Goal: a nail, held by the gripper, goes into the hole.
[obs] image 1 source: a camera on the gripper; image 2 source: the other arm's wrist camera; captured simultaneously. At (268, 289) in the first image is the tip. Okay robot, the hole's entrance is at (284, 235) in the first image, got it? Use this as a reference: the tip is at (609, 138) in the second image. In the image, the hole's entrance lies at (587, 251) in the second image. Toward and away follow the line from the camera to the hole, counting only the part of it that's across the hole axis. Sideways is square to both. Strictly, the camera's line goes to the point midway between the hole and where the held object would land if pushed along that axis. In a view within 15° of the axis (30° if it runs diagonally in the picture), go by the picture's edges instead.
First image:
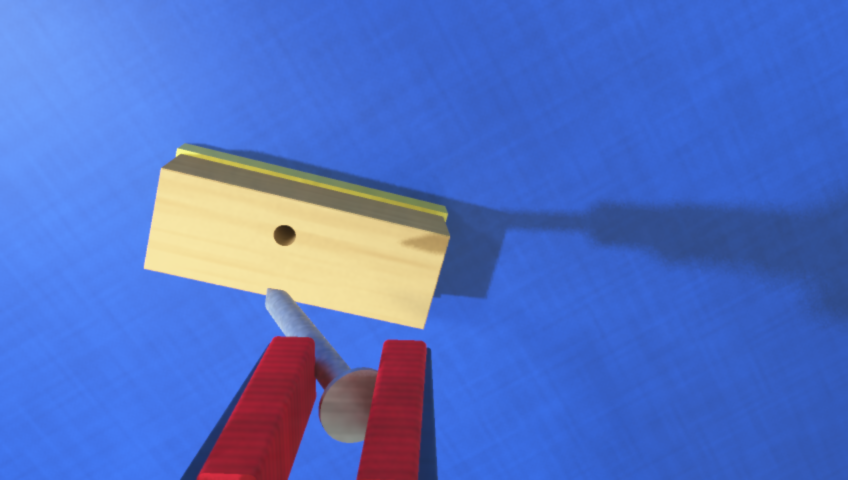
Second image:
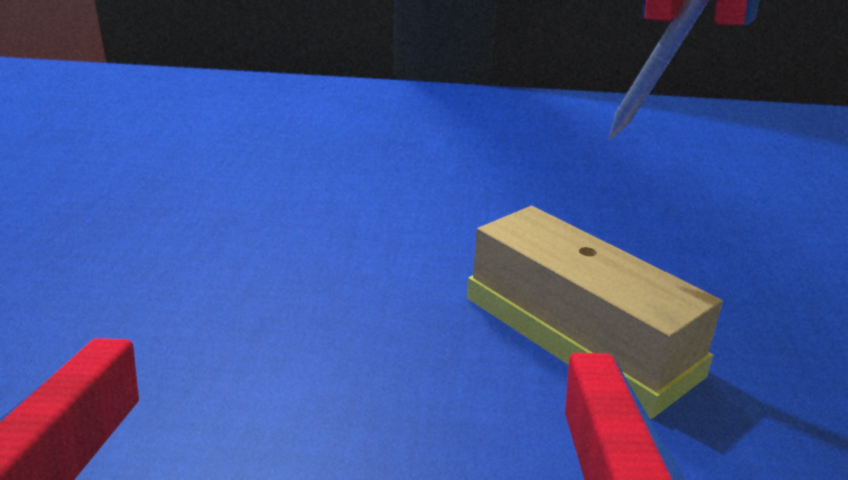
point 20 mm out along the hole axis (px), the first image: (275, 258)
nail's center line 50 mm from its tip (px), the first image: (343, 386)
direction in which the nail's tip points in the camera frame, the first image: [-0.43, -0.25, 0.87]
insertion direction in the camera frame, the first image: [-0.07, -0.28, 0.96]
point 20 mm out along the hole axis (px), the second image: (596, 200)
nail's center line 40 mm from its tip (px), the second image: (679, 27)
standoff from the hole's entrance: 42 mm
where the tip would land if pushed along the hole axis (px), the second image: (590, 252)
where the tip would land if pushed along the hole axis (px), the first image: (288, 235)

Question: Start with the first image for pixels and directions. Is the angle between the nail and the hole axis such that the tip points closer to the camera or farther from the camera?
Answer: farther

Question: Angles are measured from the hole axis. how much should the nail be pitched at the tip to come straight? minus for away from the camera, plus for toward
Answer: +8.9°

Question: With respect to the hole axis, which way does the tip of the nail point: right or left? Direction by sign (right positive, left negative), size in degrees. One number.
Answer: -19.4

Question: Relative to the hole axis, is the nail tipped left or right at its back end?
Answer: right

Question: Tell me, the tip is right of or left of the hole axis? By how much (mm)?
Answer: right, 1 mm

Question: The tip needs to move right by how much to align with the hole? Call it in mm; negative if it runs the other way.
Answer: -1
